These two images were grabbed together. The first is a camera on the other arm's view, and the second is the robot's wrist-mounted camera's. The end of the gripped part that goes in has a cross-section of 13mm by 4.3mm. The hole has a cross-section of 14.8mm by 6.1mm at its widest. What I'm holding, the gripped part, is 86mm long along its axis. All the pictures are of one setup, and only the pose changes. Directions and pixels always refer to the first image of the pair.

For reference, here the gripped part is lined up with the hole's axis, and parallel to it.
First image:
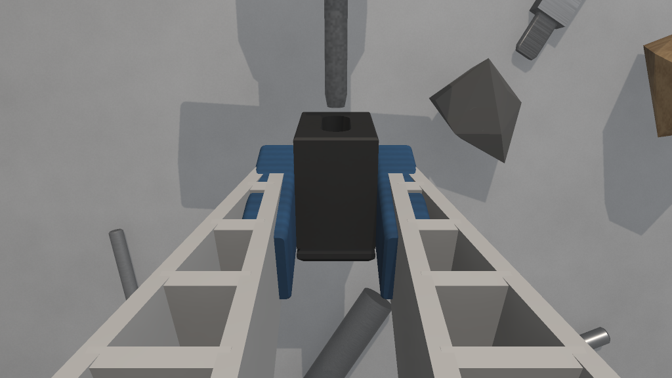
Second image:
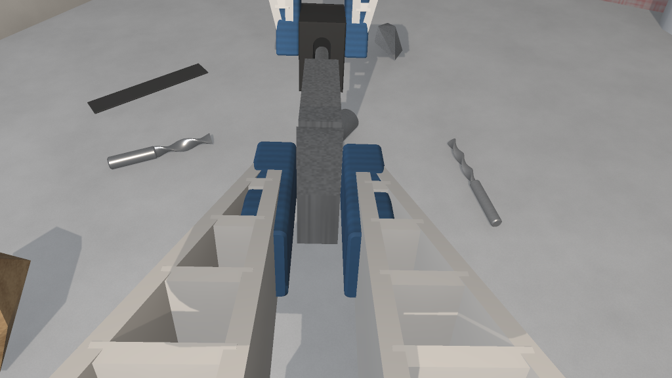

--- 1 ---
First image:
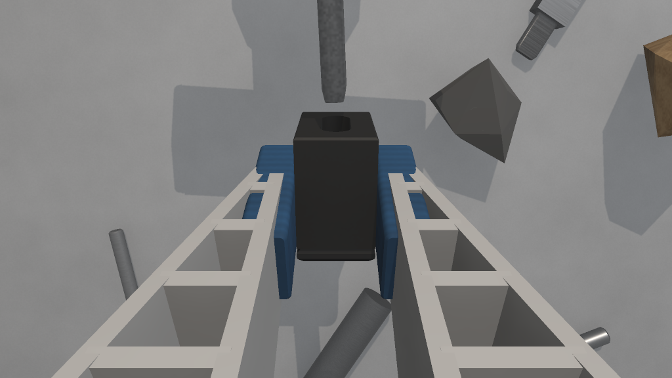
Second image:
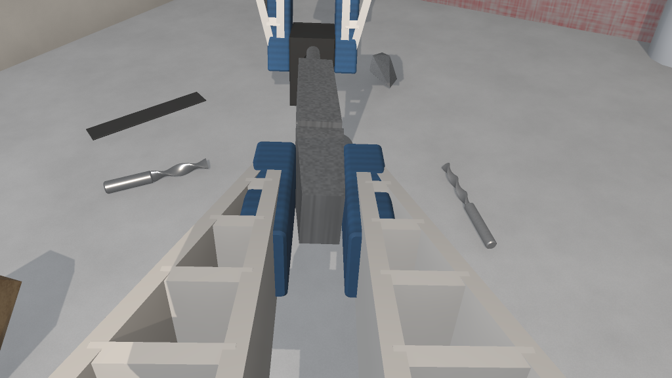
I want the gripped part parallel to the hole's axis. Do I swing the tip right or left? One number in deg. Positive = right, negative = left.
-3
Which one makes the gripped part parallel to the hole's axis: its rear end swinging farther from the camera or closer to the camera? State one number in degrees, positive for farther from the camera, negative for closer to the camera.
-4
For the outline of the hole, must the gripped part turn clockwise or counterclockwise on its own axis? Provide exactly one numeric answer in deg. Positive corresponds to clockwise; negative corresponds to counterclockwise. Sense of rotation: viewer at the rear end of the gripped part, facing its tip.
-3
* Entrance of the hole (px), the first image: [336, 123]
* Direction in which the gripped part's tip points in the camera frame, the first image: [0.05, 0.96, 0.28]

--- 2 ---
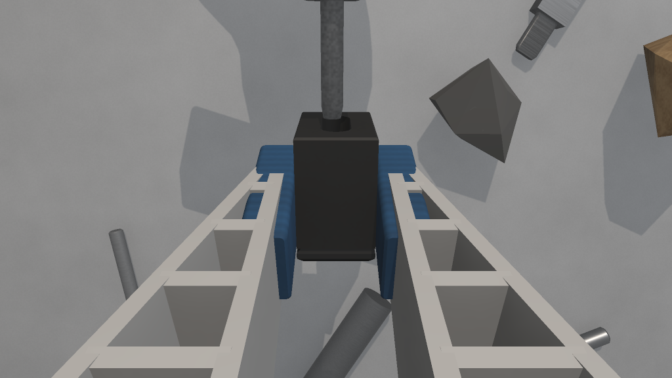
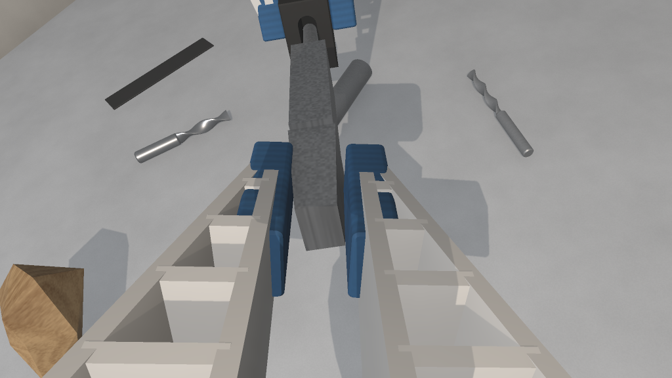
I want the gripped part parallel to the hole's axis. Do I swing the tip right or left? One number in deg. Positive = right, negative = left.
0
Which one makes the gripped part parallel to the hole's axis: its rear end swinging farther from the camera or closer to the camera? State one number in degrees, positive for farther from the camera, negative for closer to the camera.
0
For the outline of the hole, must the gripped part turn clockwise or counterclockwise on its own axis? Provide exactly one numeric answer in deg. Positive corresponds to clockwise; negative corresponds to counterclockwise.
0
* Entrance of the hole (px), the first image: [336, 123]
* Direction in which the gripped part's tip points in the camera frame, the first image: [0.00, 0.94, 0.35]

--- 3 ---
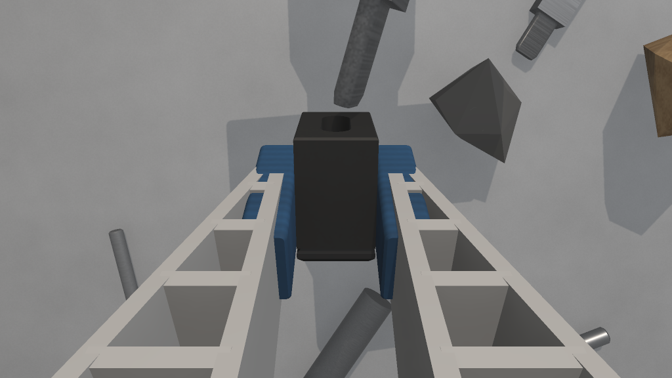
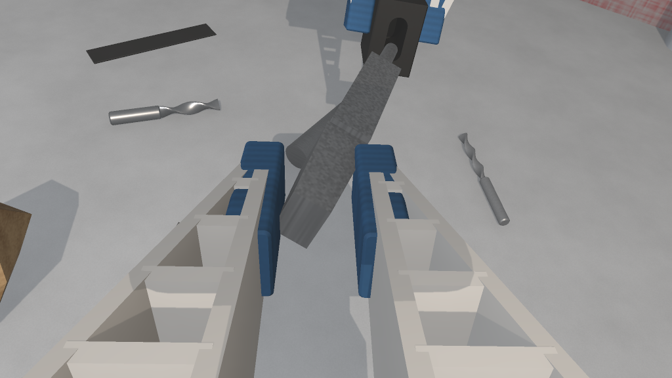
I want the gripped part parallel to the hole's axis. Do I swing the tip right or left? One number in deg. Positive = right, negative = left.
16
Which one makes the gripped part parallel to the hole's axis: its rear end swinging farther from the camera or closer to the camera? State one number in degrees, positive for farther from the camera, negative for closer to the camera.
-3
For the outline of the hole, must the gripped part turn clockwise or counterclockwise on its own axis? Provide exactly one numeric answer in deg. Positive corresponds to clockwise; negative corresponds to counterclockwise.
-17
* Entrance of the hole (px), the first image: [336, 123]
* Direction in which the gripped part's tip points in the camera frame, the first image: [-0.28, 0.91, 0.30]

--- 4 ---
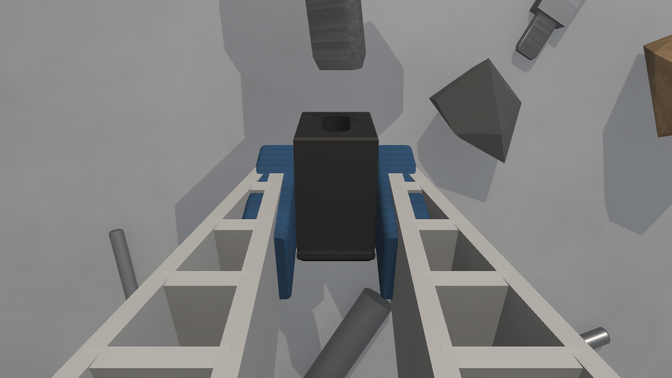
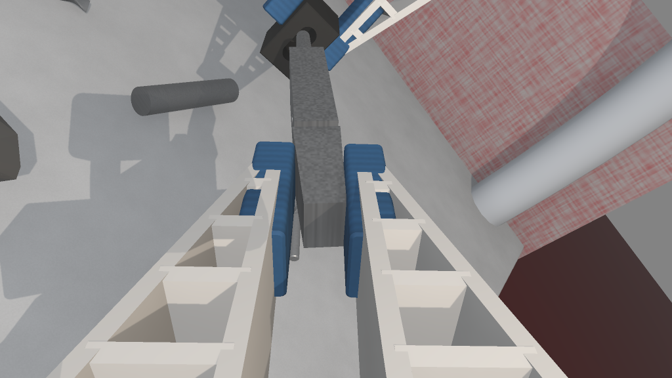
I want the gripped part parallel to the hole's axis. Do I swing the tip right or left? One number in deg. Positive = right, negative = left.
-7
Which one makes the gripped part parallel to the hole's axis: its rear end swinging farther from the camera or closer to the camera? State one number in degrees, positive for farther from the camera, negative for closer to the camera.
0
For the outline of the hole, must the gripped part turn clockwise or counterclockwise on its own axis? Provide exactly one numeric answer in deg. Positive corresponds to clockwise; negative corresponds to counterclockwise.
43
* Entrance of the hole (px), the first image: [336, 123]
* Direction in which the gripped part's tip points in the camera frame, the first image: [0.12, 0.93, 0.35]

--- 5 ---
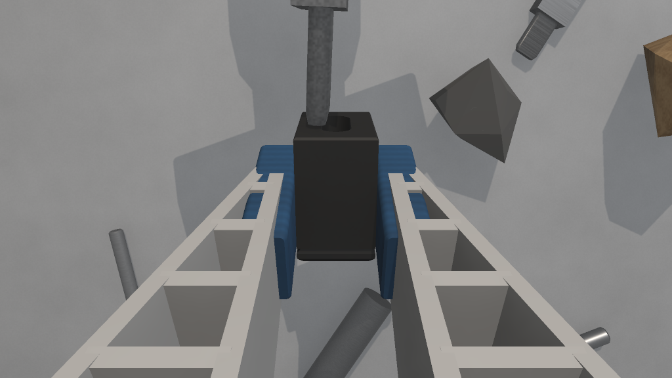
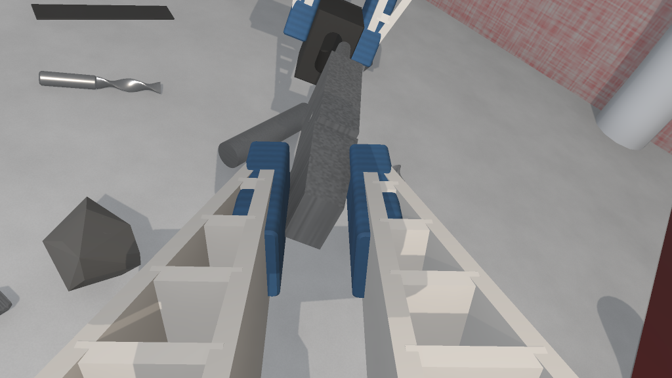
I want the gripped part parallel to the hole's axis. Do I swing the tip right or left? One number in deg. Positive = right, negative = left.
3
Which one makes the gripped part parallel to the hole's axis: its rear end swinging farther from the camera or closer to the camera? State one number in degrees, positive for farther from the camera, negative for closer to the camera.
-2
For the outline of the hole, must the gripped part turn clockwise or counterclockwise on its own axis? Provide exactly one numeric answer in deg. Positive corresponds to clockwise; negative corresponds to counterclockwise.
-2
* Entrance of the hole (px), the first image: [336, 123]
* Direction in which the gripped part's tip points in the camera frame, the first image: [-0.04, 0.95, 0.31]
